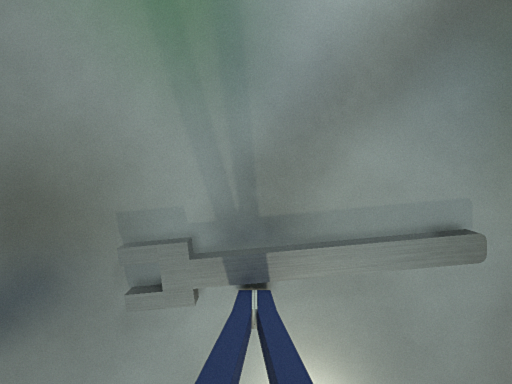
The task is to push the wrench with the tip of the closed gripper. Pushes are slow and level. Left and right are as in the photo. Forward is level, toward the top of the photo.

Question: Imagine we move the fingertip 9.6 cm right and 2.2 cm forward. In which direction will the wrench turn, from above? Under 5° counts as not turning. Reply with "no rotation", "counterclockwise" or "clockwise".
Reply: no rotation

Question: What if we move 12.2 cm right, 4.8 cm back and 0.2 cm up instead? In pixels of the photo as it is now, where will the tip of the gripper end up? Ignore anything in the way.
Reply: (459, 378)
